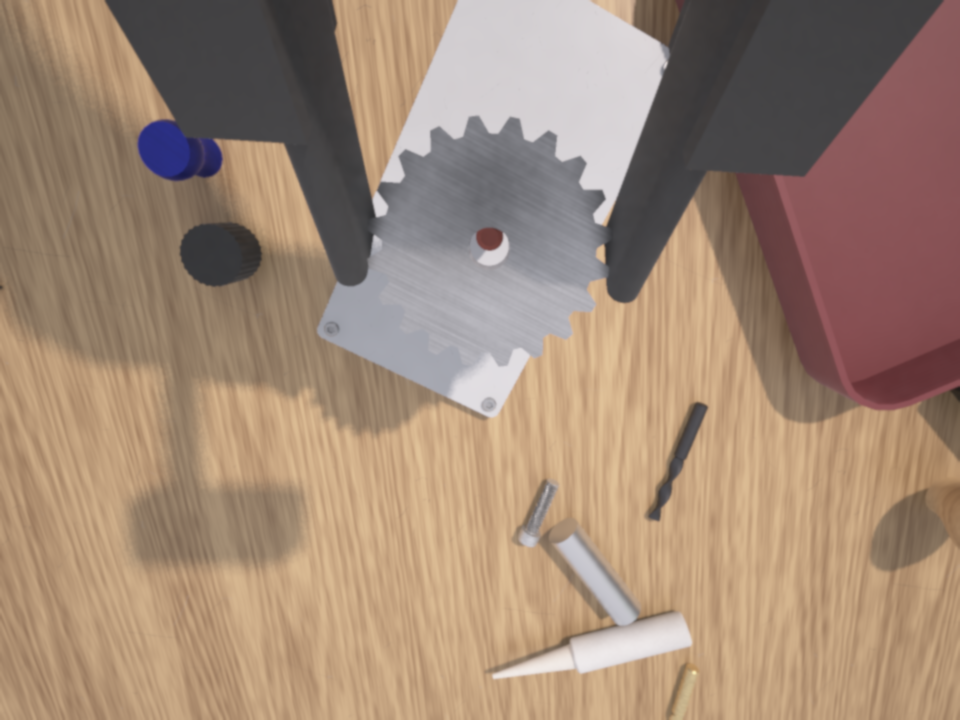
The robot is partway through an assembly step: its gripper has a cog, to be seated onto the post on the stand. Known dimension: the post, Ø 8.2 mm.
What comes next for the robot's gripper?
It's lined up and straight, so guide it straight on.
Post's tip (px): [489, 237]
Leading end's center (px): [489, 245]
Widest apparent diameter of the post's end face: 18 px
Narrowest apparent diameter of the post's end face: 18 px
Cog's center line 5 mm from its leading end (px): [489, 247]
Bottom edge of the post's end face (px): [489, 246]
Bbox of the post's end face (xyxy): [480, 227, 498, 246]
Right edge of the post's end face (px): [498, 237]
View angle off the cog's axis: 4°
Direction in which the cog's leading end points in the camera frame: [0.01, -0.27, 0.96]
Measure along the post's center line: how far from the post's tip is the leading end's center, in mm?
Can't tell exactly from nearly end-on: roughly 33 to 50 mm. A side view would help.
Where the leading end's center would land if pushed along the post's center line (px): [488, 237]
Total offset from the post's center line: 0.2 mm
